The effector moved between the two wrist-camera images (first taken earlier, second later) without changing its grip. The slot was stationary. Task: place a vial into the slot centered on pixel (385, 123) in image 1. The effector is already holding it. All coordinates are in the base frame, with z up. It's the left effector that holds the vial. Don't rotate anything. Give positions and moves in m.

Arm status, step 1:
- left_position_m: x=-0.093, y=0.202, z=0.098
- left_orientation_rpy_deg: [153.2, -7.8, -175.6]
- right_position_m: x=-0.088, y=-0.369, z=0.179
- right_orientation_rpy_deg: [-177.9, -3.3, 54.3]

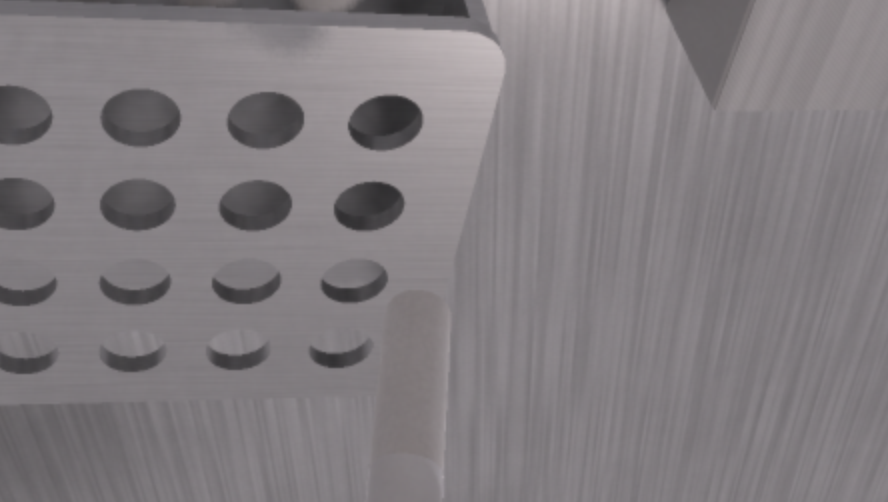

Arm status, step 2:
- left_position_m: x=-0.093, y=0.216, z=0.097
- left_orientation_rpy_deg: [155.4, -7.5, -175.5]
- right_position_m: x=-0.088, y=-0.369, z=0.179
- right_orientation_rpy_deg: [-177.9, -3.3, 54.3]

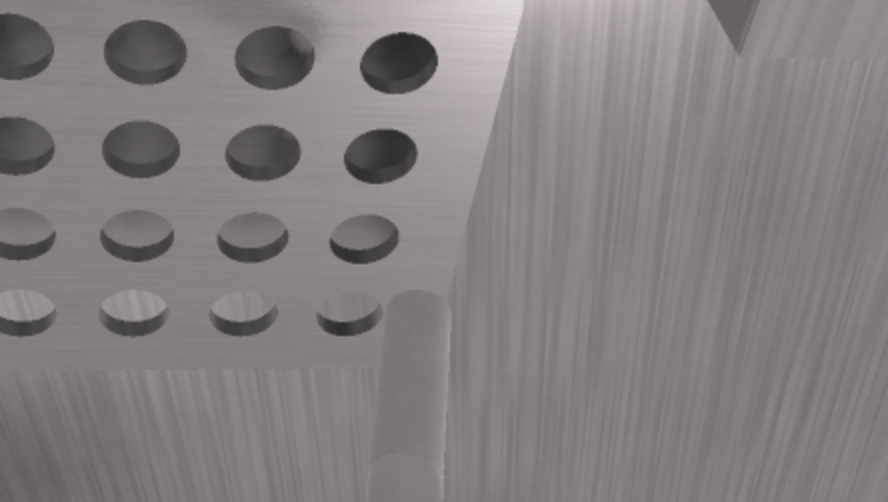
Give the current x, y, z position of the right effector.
x=-0.088, y=-0.369, z=0.179
